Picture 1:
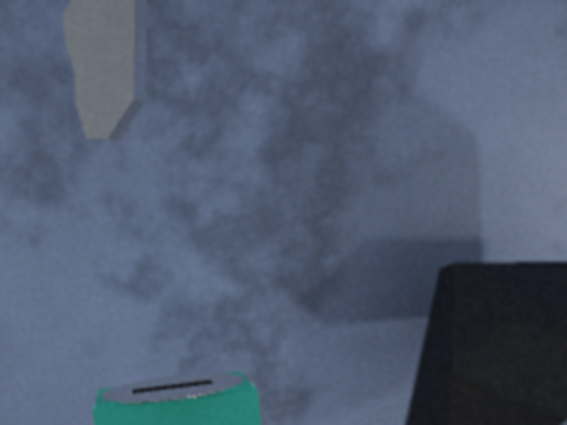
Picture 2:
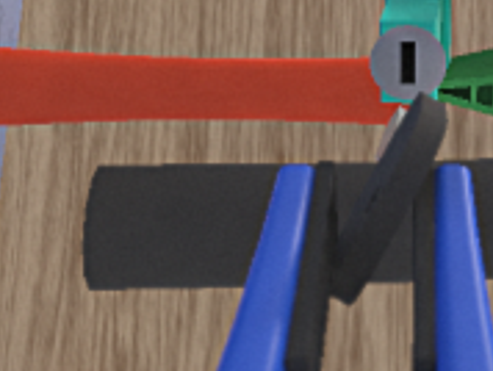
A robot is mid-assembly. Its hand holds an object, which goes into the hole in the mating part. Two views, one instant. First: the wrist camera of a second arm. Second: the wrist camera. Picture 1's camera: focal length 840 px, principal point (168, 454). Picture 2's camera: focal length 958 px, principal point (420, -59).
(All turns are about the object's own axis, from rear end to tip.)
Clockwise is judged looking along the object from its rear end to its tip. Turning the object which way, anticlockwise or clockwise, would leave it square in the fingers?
Anticlockwise
